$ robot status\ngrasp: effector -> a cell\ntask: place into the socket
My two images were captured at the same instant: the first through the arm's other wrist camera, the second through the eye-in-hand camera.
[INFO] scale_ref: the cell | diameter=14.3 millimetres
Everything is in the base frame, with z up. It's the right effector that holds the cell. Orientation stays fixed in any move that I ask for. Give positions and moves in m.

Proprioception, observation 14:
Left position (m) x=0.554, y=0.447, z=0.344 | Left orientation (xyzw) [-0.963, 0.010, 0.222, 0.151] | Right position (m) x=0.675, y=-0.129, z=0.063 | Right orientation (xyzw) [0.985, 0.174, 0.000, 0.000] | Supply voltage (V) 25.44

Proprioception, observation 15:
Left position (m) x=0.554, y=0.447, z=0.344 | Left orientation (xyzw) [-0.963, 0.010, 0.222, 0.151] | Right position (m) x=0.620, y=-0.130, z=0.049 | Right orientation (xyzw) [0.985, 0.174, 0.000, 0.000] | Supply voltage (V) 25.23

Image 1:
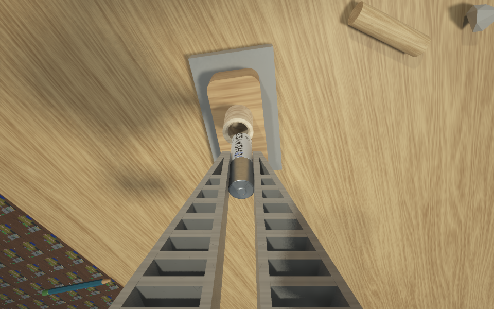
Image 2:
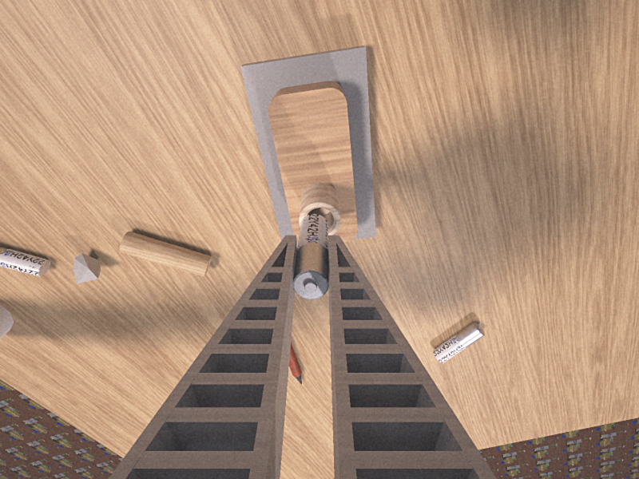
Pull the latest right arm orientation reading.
[0.985, 0.174, 0.000, 0.000]
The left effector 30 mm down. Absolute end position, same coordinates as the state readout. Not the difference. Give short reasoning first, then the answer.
Now at x=0.554, y=0.447, z=0.344
Move by x=0.000, y=0.000, z=-0.030
x: 0.554 + 0.000 = 0.554
y: 0.447 + 0.000 = 0.447
z: 0.344 - 0.030 = 0.314
Answer: x=0.554, y=0.447, z=0.314
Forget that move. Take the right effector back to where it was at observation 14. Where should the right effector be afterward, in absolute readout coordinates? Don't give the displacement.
x=0.675, y=-0.129, z=0.063
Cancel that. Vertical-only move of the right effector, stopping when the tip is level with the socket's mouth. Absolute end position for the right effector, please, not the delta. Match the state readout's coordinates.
x=0.620, y=-0.130, z=0.041
